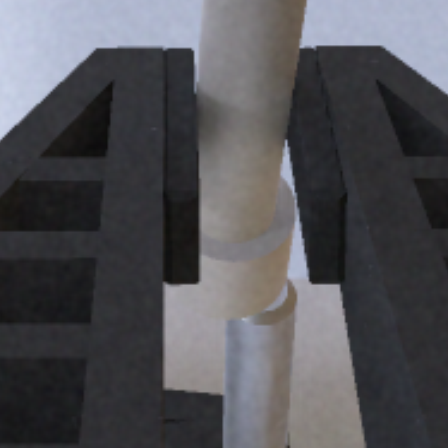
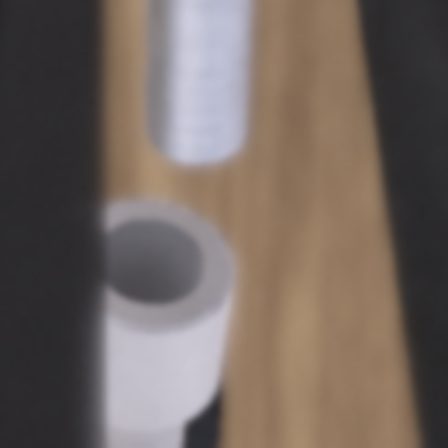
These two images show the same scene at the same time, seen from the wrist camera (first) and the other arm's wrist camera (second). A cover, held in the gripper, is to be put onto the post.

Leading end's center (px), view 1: (225, 268)
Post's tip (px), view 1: (262, 290)
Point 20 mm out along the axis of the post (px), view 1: (269, 130)
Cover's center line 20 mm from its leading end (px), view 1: (241, 116)
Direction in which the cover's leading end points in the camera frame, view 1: [-0.04, 0.64, 0.76]
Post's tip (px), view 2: (195, 137)
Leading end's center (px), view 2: (150, 261)
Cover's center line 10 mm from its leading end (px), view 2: (134, 377)
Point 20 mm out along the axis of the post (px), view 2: (188, 383)
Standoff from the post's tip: 6 mm
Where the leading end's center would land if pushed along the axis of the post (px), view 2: (151, 178)
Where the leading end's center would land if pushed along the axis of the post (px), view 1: (224, 315)

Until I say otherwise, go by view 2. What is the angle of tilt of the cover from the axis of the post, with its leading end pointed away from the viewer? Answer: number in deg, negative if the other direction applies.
-2.2

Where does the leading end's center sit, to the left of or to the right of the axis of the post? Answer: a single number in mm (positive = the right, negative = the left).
-2

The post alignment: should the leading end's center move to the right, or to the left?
Right

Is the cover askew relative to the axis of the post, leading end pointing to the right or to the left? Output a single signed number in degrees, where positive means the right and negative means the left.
4.8

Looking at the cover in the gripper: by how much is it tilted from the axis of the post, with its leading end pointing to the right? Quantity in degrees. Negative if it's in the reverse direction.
4.8

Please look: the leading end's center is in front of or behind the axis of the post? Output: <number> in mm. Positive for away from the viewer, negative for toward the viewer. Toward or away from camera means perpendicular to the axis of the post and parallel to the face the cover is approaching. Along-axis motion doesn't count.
-3

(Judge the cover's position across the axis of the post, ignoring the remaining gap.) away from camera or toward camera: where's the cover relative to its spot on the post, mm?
toward camera, 3 mm

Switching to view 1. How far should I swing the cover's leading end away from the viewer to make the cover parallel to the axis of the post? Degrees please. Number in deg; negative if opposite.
-4.5

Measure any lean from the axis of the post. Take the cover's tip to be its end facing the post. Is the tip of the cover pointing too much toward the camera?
No
